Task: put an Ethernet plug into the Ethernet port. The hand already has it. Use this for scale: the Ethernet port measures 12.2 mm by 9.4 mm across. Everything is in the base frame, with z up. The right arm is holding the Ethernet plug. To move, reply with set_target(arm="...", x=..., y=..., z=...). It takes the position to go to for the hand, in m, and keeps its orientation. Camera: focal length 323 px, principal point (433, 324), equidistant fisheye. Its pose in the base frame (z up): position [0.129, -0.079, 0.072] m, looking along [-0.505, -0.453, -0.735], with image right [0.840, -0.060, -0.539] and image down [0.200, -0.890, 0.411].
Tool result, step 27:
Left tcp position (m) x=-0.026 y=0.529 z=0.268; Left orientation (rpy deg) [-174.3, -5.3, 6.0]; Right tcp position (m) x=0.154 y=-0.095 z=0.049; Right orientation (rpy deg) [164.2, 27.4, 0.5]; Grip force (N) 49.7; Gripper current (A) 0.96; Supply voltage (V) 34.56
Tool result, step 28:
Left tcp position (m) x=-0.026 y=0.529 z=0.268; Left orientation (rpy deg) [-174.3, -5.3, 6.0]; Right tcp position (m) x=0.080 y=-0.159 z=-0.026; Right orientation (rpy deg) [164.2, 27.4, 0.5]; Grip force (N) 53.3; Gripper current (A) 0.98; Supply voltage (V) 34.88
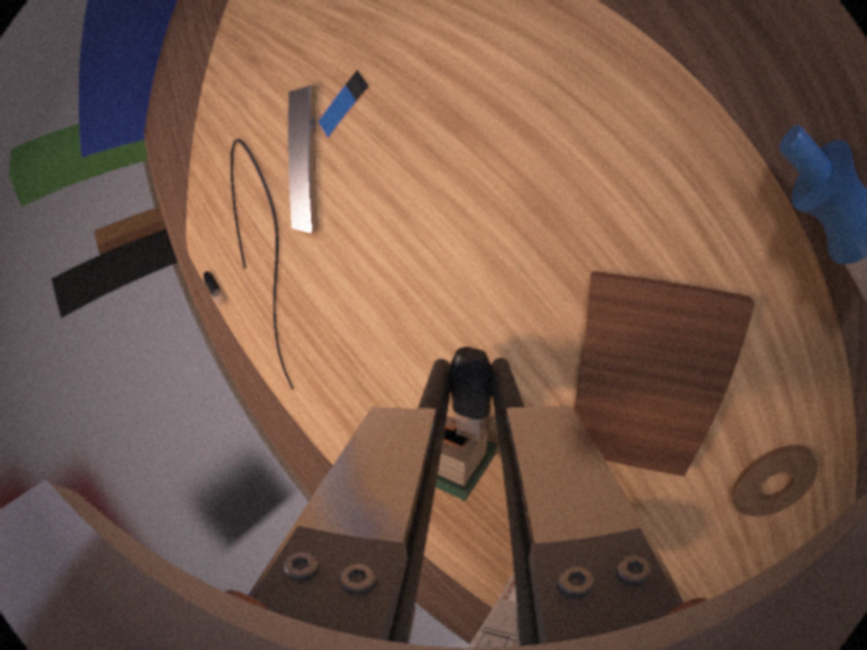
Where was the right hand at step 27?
x=0.154 y=-0.095 z=0.049

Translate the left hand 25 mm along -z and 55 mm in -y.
set_target(arm="left", x=-0.026, y=0.474, z=0.243)
